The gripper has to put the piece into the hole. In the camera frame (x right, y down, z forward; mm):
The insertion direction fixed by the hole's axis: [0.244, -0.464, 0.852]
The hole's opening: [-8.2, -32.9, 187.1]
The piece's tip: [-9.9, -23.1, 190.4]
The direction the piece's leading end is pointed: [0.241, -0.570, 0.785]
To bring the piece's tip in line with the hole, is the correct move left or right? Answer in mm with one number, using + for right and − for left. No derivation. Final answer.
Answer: 1
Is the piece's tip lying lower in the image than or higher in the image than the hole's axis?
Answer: lower
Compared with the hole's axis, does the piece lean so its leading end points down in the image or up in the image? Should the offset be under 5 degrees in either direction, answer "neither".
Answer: up
